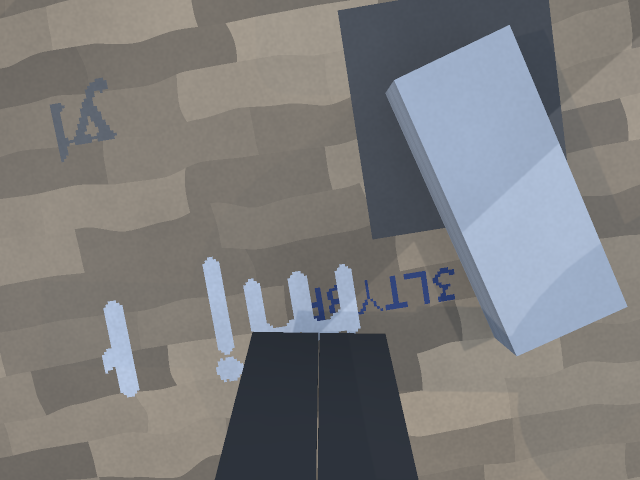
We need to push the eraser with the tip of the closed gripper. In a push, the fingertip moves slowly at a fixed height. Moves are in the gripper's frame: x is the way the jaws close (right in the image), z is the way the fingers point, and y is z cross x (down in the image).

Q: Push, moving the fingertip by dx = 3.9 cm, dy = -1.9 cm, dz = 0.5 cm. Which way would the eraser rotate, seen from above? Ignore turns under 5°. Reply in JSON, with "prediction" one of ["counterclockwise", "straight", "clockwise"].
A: {"prediction": "counterclockwise"}

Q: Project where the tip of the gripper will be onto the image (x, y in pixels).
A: (525, 261)

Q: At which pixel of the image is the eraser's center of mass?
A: (501, 195)
